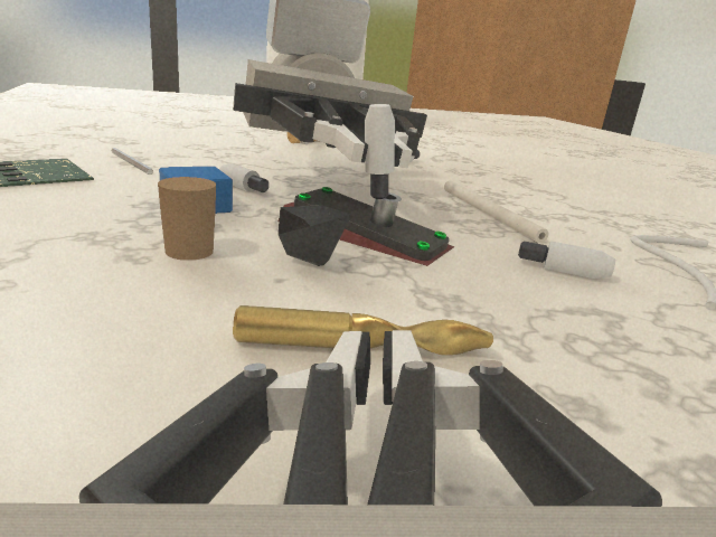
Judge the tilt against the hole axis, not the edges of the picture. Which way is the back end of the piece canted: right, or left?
It's canted left.
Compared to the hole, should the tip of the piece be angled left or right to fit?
Left.
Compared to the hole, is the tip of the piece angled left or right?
Right.
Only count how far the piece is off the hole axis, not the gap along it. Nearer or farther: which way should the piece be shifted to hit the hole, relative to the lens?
Farther
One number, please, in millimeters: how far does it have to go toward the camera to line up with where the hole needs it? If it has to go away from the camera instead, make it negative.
-10.8 mm
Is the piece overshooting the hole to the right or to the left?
left
